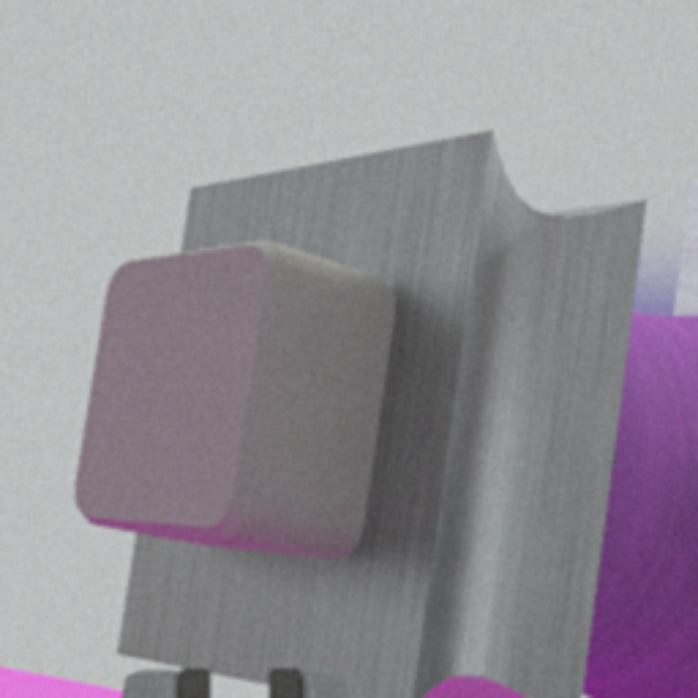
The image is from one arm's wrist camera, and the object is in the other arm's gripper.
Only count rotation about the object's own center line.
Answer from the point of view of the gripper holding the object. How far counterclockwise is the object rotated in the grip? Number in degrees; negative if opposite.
-4.3
